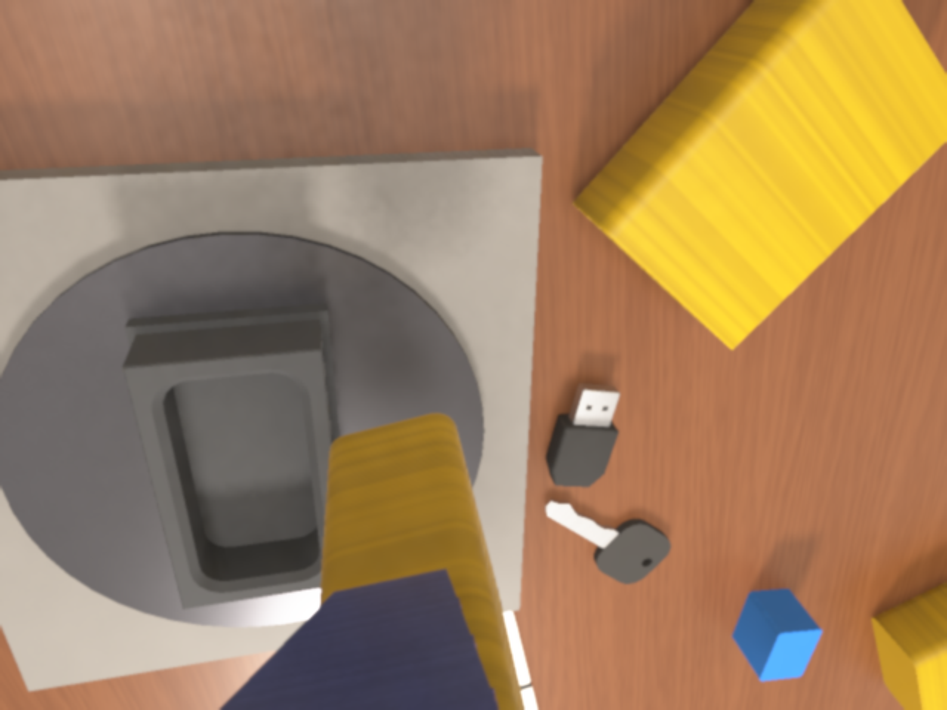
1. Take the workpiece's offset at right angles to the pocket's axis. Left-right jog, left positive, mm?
37.8 mm
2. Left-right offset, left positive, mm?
-37.8 mm
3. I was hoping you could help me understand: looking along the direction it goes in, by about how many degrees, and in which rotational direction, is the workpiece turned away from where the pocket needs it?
12° counterclockwise
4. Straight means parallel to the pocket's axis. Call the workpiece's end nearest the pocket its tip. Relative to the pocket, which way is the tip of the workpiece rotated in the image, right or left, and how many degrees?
Right, 4 degrees
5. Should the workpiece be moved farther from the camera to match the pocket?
Yes
